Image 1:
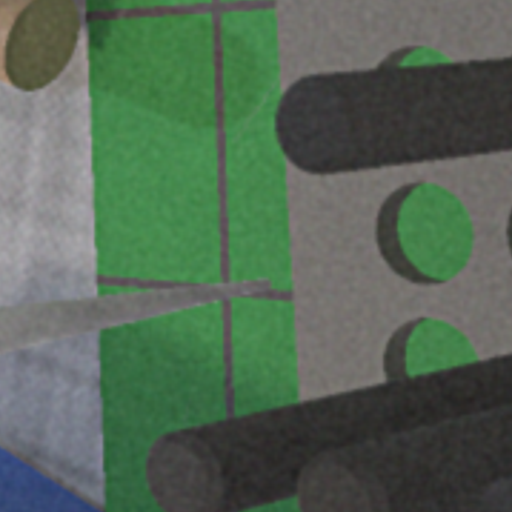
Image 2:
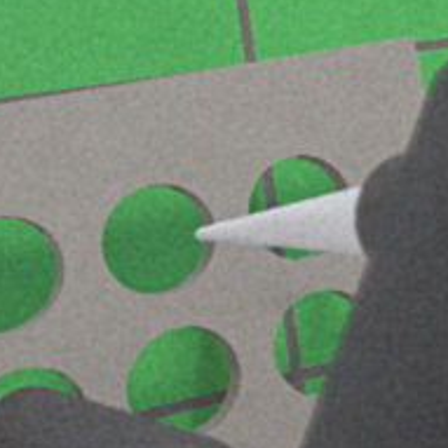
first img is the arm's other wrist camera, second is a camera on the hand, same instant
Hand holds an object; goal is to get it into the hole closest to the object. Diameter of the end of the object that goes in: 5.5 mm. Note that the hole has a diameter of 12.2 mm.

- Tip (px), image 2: [201, 234]
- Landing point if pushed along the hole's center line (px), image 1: [420, 256]
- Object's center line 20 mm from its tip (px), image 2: [265, 228]
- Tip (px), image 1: [267, 283]
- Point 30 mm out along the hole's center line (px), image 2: [236, 232]
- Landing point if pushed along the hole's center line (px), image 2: [133, 240]
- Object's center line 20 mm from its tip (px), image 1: [144, 304]
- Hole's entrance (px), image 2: [159, 239]
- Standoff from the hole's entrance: 28.3 mm
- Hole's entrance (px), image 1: [423, 233]
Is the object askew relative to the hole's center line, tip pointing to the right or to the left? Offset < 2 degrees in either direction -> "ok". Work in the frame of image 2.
ok
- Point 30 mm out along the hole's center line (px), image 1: [259, 260]
